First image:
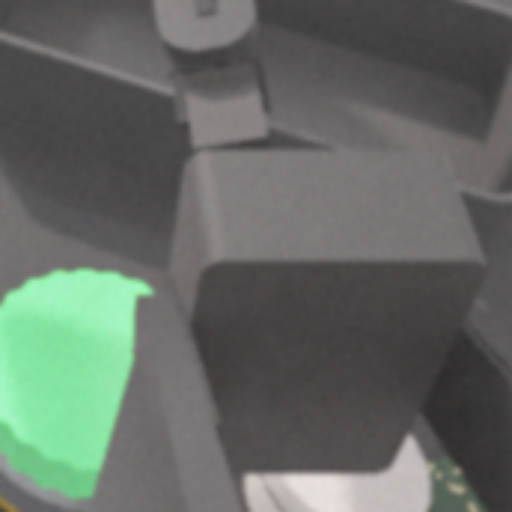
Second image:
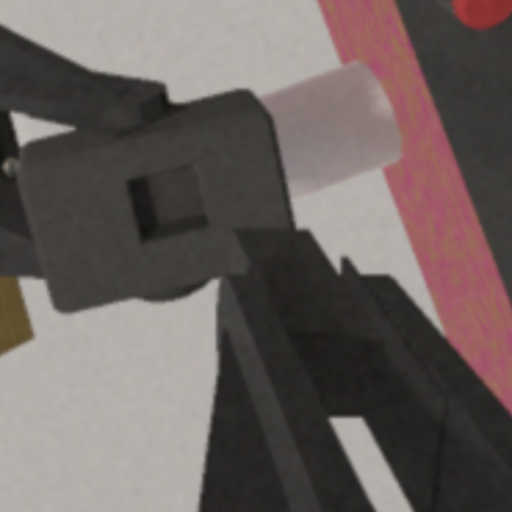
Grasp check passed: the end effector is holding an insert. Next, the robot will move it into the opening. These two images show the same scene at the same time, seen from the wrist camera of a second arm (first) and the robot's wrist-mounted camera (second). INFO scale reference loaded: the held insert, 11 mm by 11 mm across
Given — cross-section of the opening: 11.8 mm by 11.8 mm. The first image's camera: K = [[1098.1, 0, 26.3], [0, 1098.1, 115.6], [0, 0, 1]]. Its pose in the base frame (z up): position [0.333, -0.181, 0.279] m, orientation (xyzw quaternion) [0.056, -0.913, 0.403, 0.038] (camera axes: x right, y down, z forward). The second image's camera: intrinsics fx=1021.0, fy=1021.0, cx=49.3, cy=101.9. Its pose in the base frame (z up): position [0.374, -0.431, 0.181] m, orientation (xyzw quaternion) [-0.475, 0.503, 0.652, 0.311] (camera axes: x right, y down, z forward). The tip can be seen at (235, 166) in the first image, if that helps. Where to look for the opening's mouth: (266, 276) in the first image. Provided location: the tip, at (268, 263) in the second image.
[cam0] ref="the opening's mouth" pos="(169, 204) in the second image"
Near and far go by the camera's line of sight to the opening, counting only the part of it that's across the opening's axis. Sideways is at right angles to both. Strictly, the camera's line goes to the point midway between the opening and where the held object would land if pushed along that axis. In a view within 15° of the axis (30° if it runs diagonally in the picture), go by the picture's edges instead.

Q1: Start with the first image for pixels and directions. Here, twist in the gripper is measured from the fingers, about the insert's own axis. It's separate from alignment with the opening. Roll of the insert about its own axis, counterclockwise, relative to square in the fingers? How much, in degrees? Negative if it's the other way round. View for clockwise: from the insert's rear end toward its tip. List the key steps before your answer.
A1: Across its tip, its midline runs from (198, 172) to (272, 160)
Square in the fingers, that would run from (198, 172) to (272, 160)
So it's rolled about 0°
=> 0
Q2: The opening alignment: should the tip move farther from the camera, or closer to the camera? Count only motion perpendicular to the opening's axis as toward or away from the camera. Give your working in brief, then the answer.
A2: The first image: tip at (235, 166), opening at (266, 276)
The second image: tip at (268, 263), opening at (169, 204)
Let g be the gap along the axis, d the offset away from the first image's camera, and s the offset to the right in the first image
s ≈ -1.5 mm
In the first image it looks 16.8 mm out along the axis: 0.81 g - 0.58 d = 16.8
In the second image it looks 11.0 mm across the axis (right is positive): 0.95 d - 0.32 s = 11.0
Solving: g = 28.7 mm, d = 11.1 mm
=> closer
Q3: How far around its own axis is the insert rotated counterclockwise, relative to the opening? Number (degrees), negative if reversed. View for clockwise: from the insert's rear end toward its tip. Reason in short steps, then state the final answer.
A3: Across its tip, its midline runs from (198, 172) to (272, 160)
Matched to the opening, that would run from (198, 166) to (271, 166)
So it's rolled about 15° clockwise
=> -15
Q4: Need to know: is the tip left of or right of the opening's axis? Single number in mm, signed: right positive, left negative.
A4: -1.5
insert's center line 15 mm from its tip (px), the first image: (222, 96)
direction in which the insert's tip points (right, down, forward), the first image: [0.00, 0.71, -0.70]
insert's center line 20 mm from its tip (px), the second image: (301, 327)
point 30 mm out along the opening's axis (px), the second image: (192, 276)
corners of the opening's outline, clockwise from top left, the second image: (127, 181), (195, 164), (209, 227), (143, 243)
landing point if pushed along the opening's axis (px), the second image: (234, 196)
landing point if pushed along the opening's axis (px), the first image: (264, 327)
